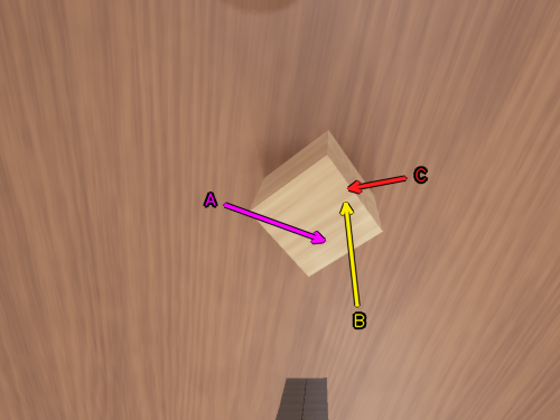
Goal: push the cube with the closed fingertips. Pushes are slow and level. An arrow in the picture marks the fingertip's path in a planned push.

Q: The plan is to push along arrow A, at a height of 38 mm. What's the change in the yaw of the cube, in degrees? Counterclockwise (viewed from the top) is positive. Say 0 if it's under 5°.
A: 27
